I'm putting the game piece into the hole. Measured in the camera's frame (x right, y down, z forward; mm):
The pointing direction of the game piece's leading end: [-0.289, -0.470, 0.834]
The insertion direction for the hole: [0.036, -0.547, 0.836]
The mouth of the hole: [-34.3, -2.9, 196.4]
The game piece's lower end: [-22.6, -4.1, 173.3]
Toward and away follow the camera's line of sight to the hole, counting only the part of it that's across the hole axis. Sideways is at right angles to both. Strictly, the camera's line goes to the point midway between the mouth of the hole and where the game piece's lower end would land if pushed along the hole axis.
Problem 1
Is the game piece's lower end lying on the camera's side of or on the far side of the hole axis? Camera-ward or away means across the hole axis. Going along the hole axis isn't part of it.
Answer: Camera's side
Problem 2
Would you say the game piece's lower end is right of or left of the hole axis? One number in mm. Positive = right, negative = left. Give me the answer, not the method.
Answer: 7.2
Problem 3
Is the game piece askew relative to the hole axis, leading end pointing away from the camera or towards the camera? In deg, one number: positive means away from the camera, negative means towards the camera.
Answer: 10
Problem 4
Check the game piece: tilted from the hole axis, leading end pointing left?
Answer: Yes
